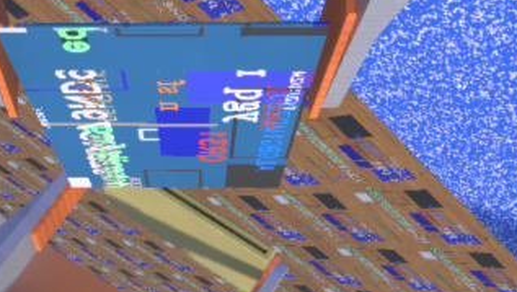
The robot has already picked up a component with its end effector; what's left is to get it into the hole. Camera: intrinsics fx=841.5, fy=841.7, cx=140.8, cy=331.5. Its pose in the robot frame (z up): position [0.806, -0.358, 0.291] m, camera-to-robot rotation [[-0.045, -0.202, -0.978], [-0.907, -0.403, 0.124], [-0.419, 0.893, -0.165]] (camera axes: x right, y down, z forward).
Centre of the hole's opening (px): [180, 197]
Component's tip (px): [174, 186]
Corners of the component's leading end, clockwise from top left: [77, 183], [273, 184], [273, 188], [77, 187]
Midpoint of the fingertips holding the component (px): [162, 87]
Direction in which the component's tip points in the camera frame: [0.07, 0.13, 0.99]
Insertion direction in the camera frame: [0.08, 0.13, 0.99]
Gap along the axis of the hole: 2.2 mm
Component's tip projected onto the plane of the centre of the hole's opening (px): [175, 188]

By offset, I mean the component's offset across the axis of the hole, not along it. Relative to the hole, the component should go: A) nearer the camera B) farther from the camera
A

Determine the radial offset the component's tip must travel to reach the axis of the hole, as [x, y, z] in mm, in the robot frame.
[-0.1, -2.2, 1.7]

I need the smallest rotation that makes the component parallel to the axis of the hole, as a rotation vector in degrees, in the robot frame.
[0, 0, 1]

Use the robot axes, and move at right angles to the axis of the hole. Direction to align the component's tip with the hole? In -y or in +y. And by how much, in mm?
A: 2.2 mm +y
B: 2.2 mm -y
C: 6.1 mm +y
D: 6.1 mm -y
B

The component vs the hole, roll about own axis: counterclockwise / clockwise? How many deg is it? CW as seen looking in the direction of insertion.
Counterclockwise, 32.6°

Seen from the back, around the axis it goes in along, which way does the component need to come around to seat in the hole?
Clockwise

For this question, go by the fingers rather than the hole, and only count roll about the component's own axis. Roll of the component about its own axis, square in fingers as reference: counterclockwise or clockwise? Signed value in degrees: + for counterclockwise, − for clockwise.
-0.9

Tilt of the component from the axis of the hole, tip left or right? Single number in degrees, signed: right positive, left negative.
-0.5

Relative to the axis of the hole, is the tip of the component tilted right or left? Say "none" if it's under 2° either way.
none

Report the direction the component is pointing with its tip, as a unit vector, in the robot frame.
[-1.00, 0.01, -0.07]
